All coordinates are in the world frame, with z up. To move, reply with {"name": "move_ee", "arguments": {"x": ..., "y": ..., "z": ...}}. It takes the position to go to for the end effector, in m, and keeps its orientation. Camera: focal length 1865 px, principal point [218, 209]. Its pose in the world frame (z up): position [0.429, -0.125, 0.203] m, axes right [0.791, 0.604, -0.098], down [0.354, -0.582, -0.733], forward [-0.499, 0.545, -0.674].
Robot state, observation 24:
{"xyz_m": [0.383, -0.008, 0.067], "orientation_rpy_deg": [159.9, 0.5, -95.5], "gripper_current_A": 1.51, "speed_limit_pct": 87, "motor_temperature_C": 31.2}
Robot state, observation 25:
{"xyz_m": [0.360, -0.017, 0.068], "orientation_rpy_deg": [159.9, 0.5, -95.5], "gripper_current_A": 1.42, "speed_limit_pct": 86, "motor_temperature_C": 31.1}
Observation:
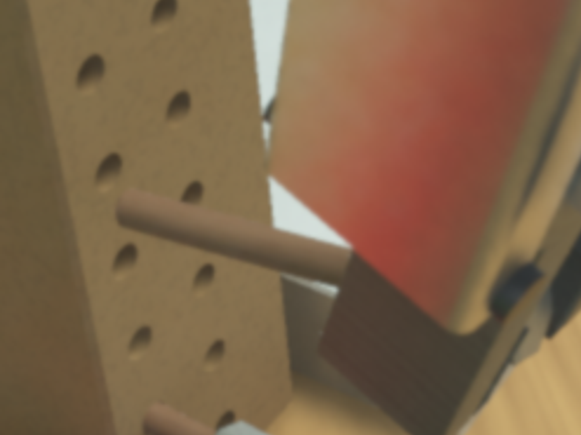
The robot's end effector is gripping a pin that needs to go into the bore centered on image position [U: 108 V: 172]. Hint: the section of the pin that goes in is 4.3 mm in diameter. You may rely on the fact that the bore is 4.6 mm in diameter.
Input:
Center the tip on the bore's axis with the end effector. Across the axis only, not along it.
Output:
{"name": "move_ee", "arguments": {"x": 0.360, "y": -0.012, "z": 0.066}}

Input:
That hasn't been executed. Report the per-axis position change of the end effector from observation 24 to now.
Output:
[-0.023, -0.009, 0.001]
